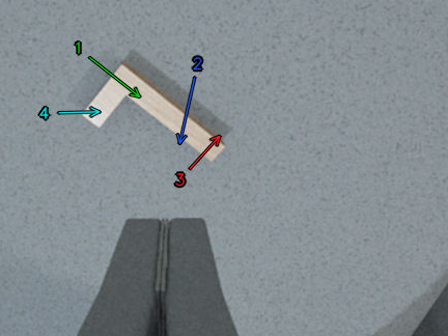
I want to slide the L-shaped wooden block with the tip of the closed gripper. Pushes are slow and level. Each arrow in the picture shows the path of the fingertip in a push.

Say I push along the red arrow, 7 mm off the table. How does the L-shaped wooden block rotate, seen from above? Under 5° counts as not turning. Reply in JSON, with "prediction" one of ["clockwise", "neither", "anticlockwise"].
{"prediction": "anticlockwise"}
